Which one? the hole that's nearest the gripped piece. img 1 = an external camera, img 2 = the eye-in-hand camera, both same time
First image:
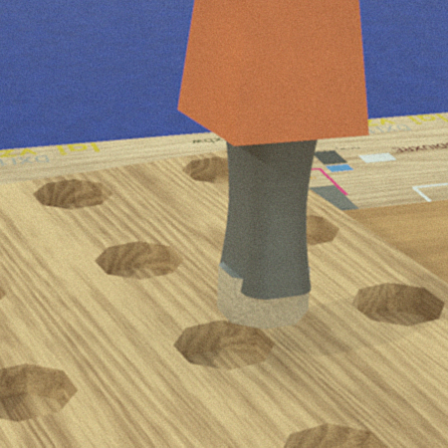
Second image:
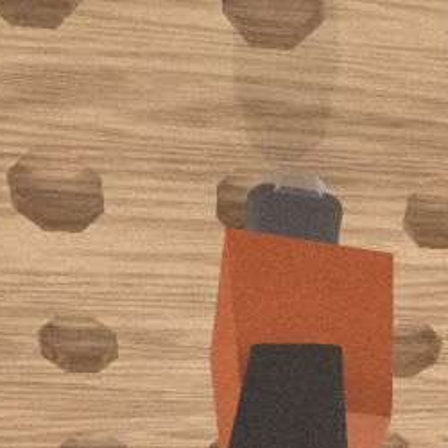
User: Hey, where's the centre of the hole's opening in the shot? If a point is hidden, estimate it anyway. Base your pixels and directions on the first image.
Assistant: (224, 344)
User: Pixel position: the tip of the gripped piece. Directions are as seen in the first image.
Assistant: (262, 311)
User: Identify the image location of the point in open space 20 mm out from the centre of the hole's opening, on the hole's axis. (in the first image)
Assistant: (226, 264)
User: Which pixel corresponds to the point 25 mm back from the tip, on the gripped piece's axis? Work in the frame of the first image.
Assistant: (267, 204)
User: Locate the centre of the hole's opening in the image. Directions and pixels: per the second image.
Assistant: (259, 203)
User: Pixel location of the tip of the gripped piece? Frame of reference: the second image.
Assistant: (291, 204)
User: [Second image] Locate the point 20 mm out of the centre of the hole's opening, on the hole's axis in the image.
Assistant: (265, 248)
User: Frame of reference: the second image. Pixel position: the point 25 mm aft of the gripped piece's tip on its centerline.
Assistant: (294, 259)
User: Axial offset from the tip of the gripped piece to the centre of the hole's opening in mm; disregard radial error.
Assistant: 10.1 mm
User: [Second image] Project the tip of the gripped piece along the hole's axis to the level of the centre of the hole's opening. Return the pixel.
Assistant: (287, 183)
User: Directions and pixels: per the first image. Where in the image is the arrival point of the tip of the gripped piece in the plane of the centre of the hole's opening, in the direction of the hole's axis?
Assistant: (261, 351)
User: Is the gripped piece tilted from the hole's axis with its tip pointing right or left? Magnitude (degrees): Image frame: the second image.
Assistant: 4° right
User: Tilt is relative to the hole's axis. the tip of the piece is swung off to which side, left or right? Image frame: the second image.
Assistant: right
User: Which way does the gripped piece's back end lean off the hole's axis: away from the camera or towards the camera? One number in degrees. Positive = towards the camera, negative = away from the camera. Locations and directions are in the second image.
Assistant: 4
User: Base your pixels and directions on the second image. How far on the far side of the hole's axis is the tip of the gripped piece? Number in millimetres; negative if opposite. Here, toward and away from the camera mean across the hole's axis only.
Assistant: -4.3
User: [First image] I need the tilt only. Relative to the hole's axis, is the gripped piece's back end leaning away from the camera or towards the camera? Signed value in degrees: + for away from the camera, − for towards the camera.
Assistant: 5
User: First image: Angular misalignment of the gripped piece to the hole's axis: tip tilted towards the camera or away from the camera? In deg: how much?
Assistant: 5° towards
